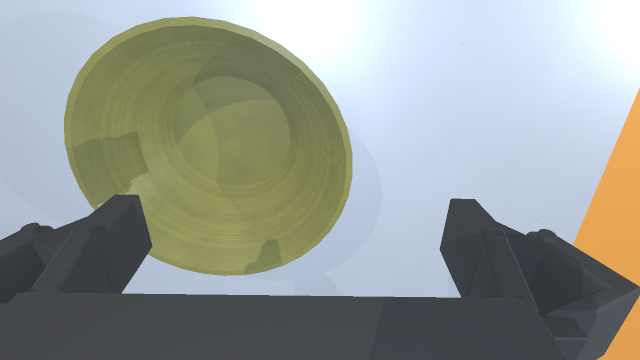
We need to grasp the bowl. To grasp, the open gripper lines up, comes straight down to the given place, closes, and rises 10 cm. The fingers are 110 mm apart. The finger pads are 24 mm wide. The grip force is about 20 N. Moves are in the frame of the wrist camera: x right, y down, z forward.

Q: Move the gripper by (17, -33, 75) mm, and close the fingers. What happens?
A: It swings in the fingers, since they grip too far from its center of mass.

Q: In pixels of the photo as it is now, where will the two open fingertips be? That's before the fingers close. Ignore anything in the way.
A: (237, 149) and (429, 152)

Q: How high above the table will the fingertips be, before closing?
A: 37 mm
